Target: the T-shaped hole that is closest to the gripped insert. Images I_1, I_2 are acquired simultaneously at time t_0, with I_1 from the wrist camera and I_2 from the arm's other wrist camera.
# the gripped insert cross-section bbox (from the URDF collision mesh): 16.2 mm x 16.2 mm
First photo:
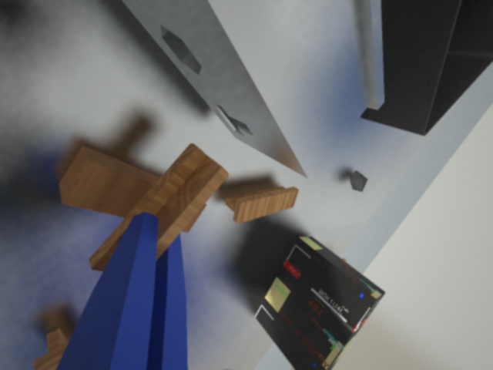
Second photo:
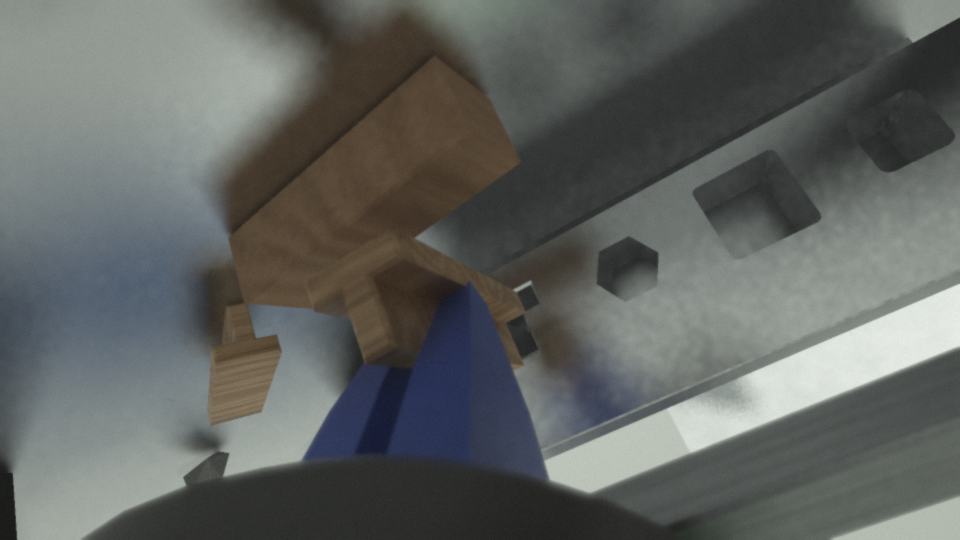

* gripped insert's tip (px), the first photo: (214, 161)
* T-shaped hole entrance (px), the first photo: (236, 123)
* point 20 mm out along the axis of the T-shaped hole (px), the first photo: (203, 161)
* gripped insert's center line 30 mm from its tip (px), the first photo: (162, 222)
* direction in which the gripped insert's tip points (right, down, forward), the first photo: [0.64, -0.76, 0.07]
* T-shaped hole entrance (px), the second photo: (515, 325)
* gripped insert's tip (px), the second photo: (501, 338)
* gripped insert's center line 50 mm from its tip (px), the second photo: (388, 309)
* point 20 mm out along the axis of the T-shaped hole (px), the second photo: (488, 316)
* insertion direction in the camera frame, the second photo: [0.39, 0.21, 0.90]
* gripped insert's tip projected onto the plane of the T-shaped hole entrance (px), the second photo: (523, 344)
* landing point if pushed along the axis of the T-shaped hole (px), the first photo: (244, 127)
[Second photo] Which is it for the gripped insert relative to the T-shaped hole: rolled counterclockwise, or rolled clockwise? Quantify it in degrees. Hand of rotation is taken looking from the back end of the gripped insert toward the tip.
0°
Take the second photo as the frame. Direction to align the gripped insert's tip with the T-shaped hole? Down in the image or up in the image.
up
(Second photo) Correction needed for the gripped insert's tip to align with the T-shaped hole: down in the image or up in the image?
up
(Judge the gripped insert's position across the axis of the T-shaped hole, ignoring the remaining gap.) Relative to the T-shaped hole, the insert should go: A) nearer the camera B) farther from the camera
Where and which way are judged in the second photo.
B
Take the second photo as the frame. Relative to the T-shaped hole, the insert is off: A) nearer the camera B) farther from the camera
A
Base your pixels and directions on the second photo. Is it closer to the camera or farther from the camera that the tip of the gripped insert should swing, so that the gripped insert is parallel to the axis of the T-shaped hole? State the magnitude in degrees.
0°
